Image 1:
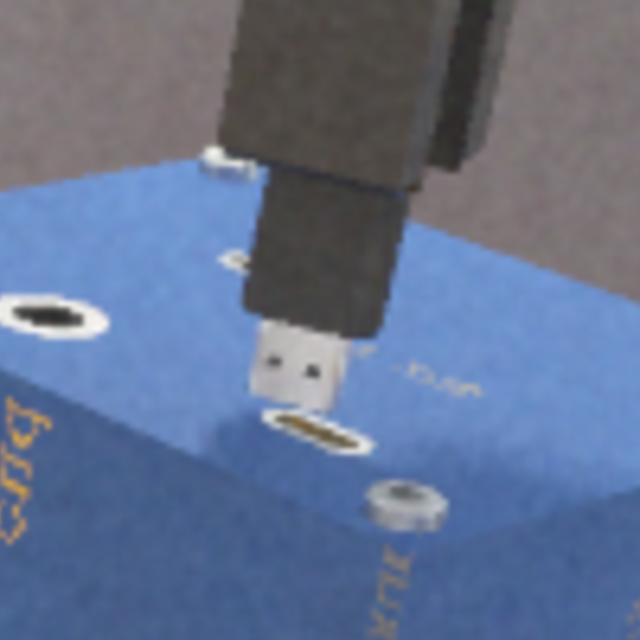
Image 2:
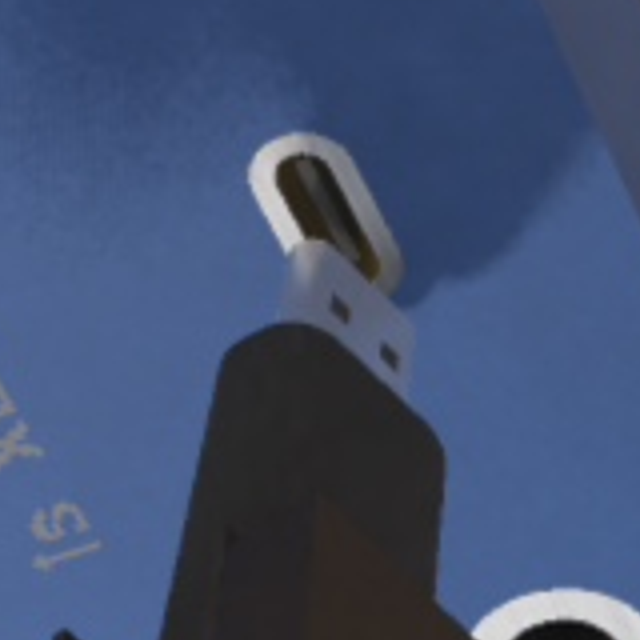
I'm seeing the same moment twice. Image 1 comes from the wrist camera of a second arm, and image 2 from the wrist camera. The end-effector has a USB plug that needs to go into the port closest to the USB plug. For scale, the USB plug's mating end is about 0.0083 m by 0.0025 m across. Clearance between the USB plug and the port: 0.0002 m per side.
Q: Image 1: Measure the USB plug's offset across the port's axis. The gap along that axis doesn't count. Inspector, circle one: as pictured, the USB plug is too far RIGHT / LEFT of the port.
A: Left
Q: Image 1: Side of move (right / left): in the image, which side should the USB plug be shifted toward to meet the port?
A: Right
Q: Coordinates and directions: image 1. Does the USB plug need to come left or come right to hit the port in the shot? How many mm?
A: Right, 2.6 mm
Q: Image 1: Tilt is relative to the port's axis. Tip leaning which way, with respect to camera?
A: Toward the camera.
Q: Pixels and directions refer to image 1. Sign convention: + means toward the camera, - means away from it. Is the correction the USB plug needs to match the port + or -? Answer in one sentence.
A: The correction is +.
